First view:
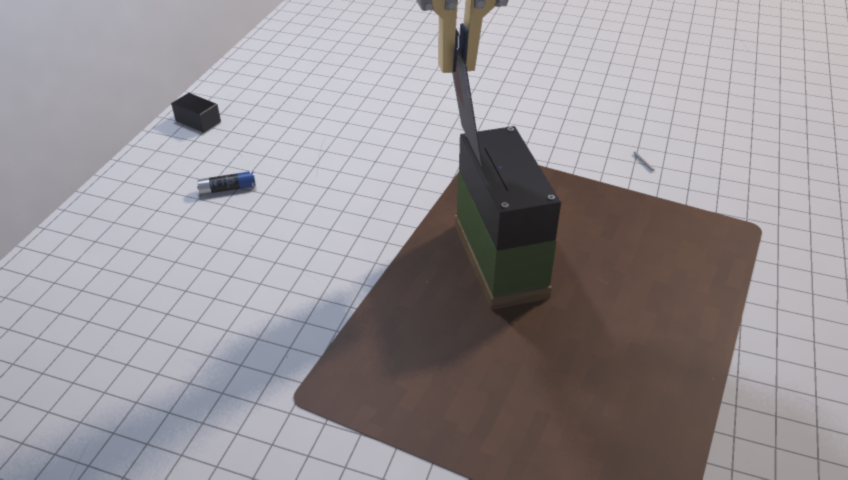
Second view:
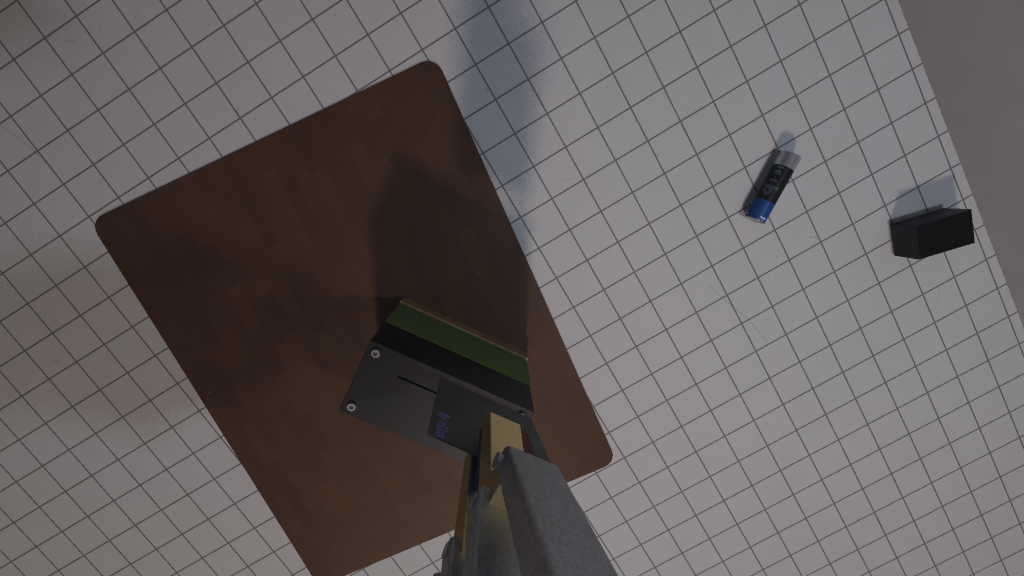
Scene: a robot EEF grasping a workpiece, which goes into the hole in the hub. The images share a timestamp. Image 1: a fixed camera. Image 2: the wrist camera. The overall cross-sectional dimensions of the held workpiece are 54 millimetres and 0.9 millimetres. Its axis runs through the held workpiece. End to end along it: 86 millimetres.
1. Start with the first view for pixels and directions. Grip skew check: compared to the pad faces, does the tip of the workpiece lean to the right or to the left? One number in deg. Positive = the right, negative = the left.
14

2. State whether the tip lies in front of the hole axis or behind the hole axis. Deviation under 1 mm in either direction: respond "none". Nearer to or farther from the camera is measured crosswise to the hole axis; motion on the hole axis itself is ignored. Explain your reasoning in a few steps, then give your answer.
The first view: tip at [471, 145], hole at [495, 168]
The second view: tip at [485, 398], hole at [442, 395]
Let g be the gap along the axis, d the offset away from the first view's camera, and s the offset to the right in the first view
s ≈ -18.7 mm
In the first view it looks 15.9 mm out along the axis: 0.8 g + 0.6 d + 0.01 s = 15.9
In the second view it looks 22.6 mm across the axis (right is positive): 0.87 d - 0.5 s = 22.6
Solving: g = 8.7 mm, d = 15.2 mm
Answer: Behind

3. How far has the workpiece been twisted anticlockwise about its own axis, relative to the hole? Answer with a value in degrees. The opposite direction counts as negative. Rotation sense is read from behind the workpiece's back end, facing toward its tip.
-1

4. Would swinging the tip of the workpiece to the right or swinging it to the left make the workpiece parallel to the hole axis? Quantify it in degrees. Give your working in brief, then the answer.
Tip at [471, 145]
50 mm back along its center line: [462, 89]
If it were straight, that would be at [474, 87]
The difference has a component of 11.7 px to the left
At about 1.43 px/mm, that's 11.7 / 1.43 = 8.2 mm
Its back end leans asin(8.2 / 50) = 9° that way, so its tip points to the right
Answer: Left, 9 deg

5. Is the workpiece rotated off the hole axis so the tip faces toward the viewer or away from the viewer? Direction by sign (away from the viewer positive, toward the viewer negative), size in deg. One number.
4
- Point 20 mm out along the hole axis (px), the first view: [497, 146]
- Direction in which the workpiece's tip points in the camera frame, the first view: [0.17, 0.70, 0.69]
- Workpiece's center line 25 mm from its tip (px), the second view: [488, 412]
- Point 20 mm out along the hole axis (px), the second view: [438, 412]
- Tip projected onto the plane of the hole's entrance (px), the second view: [486, 391]
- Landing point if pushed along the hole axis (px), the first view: [471, 155]

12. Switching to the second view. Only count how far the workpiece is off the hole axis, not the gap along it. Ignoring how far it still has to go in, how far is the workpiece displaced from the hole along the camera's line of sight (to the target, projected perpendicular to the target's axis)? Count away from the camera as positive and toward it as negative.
-6.2 mm

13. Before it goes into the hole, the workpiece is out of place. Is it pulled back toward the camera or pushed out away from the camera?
Pulled back
